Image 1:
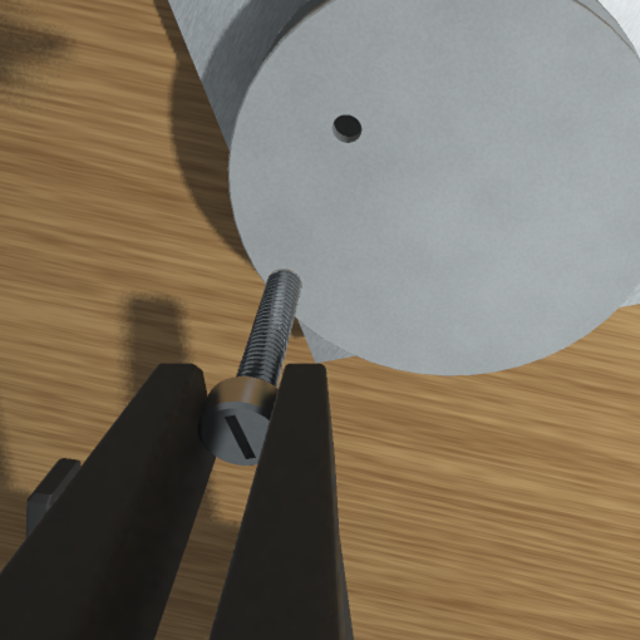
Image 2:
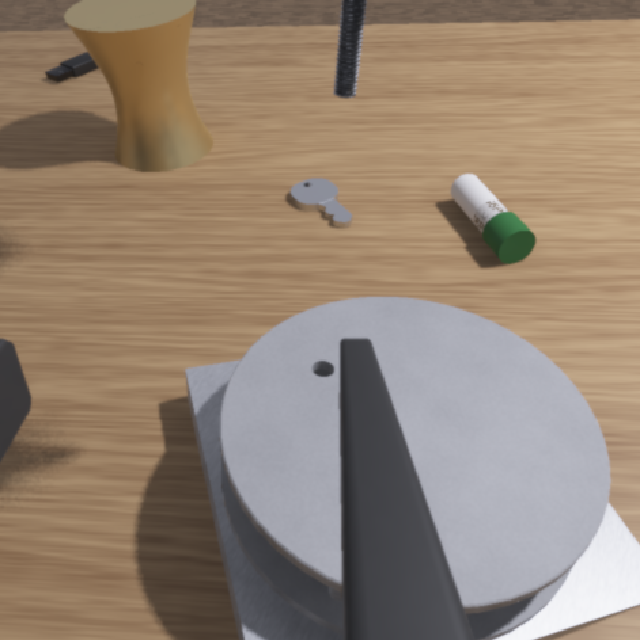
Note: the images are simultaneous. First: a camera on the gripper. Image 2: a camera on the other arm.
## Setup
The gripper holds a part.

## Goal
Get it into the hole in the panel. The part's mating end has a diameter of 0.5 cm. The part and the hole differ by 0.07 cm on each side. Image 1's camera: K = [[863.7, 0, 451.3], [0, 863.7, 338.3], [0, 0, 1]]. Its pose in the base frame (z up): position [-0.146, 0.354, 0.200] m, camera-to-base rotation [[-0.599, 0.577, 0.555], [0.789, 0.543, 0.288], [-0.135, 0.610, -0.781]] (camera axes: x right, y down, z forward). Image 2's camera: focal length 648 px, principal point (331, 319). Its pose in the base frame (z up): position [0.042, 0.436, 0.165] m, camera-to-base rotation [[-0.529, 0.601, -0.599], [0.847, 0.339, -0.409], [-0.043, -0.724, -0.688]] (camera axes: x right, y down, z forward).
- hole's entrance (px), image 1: (347, 128)
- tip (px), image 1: (285, 283)
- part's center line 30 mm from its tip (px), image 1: (242, 428)
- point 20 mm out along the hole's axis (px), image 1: (336, 169)
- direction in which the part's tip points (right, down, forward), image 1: [0.00, -0.59, 0.81]
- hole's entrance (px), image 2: (323, 368)
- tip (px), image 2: (344, 94)
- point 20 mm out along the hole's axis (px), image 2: (329, 314)
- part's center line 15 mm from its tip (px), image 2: (352, 19)
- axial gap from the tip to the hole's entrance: 74.3 mm
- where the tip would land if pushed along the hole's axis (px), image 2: (318, 348)
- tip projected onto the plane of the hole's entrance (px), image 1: (340, 90)

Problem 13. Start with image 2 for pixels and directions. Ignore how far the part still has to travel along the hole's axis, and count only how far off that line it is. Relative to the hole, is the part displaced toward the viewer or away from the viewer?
Away from the viewer

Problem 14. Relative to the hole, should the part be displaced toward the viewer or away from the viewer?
Toward the viewer

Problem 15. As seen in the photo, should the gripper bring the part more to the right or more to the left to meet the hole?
It should bring it more to the right.

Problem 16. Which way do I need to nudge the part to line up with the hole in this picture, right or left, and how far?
Right, 2.0 mm

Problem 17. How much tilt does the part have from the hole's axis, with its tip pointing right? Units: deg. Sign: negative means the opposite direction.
0
